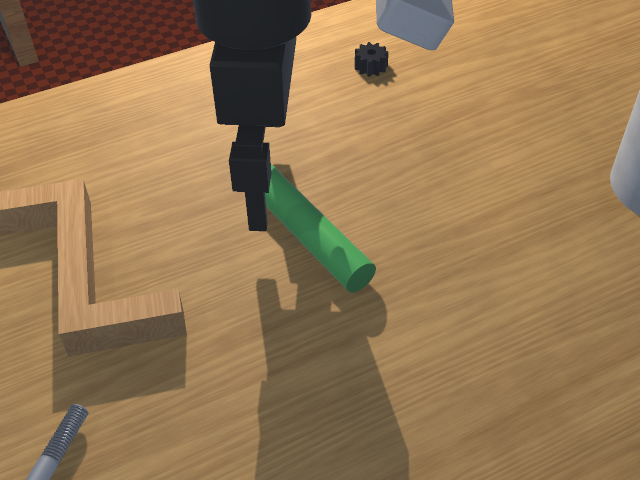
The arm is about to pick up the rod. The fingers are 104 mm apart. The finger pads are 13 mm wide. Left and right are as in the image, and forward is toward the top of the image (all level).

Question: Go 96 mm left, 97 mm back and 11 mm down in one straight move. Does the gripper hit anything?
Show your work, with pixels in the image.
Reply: Path of the gripper's tip: (266, 172) to (121, 283)
Height above the table: 23 mm to 12 mm
After 76 mm, a finger hits the Z-shaped part at (178, 289).
Answer: Yes.
